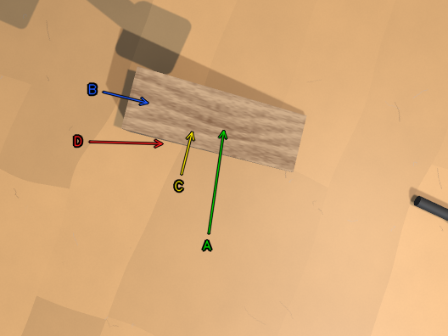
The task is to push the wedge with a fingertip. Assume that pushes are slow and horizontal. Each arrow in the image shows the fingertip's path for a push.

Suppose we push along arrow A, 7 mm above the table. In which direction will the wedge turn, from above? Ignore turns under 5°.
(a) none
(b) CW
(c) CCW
c
